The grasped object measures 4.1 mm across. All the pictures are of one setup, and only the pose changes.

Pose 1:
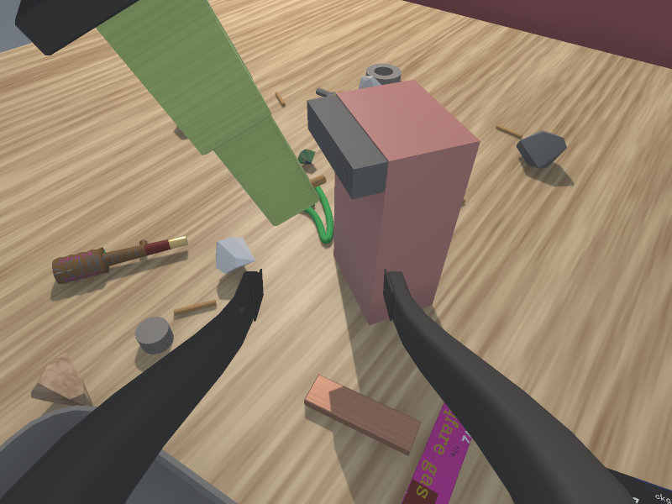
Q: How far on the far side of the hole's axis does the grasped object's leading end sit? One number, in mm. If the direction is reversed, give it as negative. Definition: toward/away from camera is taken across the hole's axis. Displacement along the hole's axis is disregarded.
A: -4

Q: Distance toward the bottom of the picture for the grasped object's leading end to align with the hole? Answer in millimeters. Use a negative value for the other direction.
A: -1

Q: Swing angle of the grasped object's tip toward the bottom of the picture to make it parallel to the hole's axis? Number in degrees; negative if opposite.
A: 9
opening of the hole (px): (345, 172)

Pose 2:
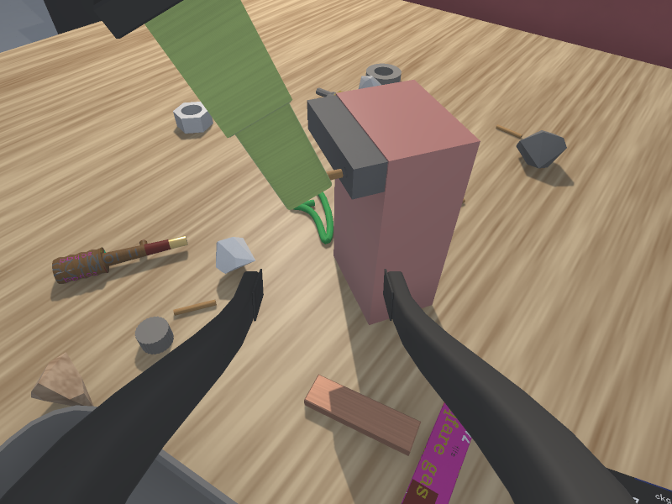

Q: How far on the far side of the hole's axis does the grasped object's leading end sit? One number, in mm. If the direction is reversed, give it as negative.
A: 0

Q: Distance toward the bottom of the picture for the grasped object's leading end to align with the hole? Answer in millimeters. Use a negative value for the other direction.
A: 0

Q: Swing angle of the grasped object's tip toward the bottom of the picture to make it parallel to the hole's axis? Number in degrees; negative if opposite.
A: 0
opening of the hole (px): (345, 172)

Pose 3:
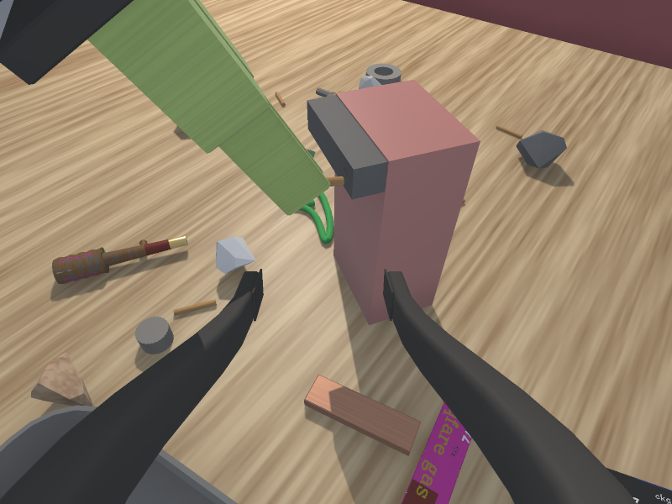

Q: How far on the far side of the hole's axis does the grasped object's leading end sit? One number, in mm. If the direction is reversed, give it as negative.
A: -6

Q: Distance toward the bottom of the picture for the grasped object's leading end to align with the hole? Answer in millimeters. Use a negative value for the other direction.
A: -3

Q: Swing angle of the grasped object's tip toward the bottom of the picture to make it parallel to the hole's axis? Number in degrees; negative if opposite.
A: -8
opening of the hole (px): (345, 172)

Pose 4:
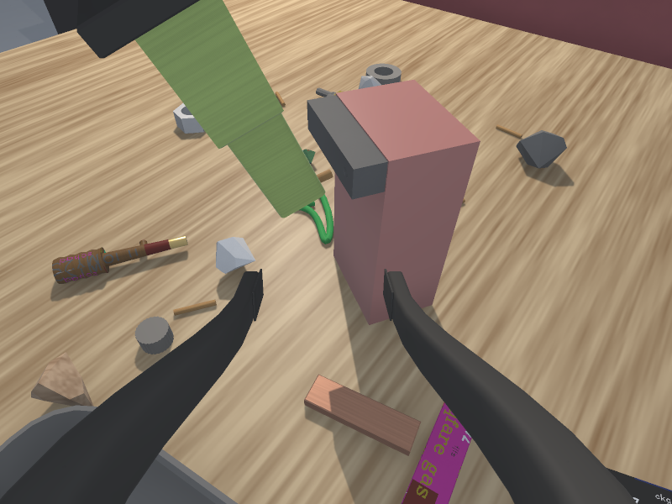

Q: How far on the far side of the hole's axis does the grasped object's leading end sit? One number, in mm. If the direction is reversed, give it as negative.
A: 1

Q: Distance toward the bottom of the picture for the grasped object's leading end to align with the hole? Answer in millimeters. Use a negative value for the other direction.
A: 1

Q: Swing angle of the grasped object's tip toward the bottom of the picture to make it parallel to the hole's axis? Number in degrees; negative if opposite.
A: 11
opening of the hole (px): (345, 172)

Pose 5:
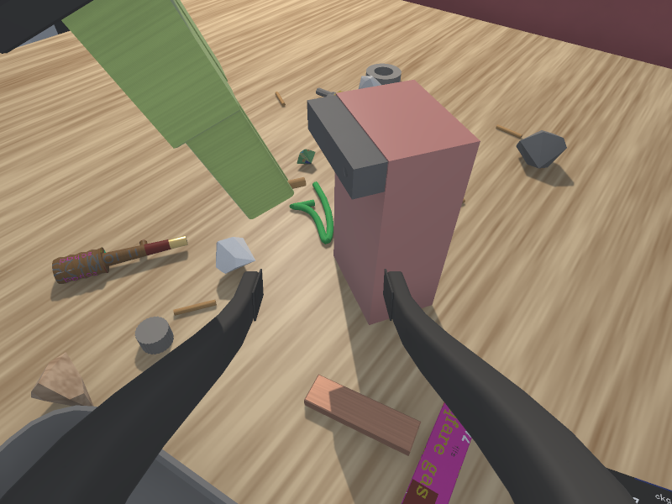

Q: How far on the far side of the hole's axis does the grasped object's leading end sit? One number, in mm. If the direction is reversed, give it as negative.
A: 0

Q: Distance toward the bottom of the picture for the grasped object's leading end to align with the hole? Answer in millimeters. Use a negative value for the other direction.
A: 0

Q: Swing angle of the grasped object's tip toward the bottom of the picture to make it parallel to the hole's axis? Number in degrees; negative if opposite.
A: 0
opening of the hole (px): (345, 172)
